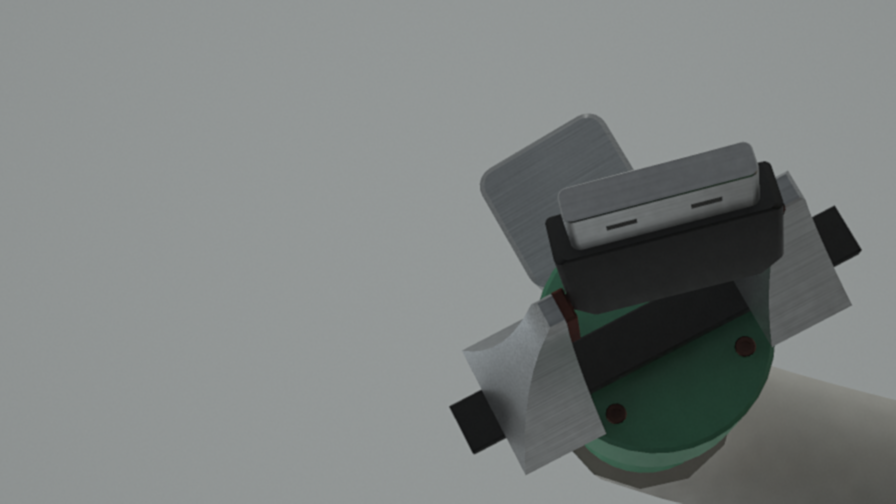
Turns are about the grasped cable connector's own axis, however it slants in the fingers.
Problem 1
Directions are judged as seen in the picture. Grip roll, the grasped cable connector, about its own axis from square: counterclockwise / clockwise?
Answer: clockwise
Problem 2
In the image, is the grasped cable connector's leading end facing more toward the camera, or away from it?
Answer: toward
